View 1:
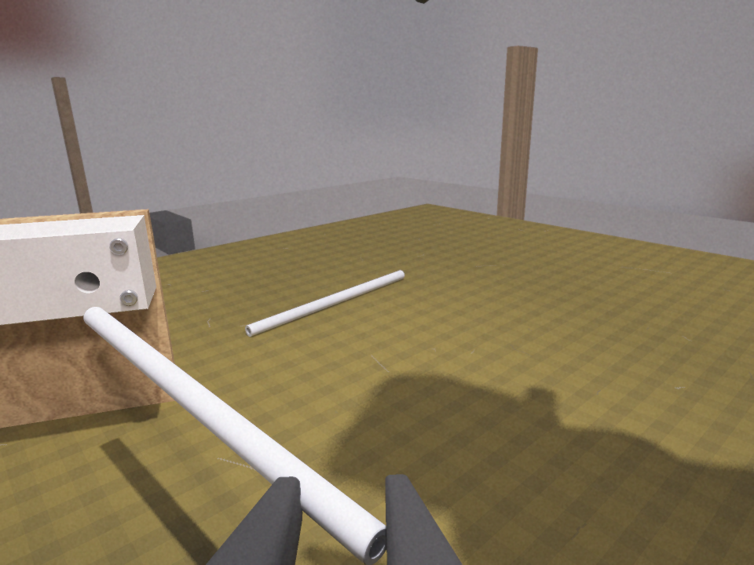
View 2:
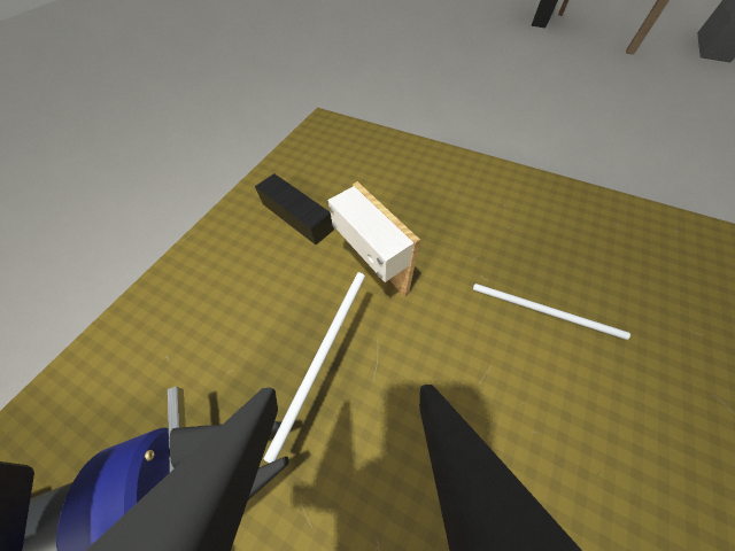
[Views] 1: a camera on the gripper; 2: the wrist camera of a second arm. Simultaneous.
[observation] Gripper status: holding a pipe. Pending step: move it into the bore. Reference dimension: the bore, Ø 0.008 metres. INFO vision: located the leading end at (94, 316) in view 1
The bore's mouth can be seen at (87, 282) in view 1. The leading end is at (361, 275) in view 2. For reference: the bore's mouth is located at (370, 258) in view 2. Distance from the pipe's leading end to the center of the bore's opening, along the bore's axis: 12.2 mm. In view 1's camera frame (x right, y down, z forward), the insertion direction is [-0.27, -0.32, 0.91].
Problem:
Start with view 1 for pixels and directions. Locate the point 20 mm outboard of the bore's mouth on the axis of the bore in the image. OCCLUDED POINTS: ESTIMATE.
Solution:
(71, 302)
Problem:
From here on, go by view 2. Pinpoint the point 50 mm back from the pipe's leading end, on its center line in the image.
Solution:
(332, 332)
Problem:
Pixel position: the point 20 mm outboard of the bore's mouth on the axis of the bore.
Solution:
(349, 271)
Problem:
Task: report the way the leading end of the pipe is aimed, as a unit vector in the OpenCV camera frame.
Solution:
[0.39, -0.81, 0.44]
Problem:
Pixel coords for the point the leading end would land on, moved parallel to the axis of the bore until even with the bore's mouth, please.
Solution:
(373, 267)
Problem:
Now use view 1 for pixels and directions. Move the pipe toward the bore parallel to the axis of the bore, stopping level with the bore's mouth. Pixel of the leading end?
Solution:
(102, 303)
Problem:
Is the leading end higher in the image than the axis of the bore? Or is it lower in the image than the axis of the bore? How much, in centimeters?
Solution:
lower, 0.86 cm
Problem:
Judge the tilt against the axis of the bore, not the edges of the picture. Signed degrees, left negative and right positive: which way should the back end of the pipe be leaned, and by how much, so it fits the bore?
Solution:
-30°
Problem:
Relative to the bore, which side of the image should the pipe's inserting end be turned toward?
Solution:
Right
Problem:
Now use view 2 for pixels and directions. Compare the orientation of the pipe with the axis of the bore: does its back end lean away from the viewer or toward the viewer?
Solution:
toward
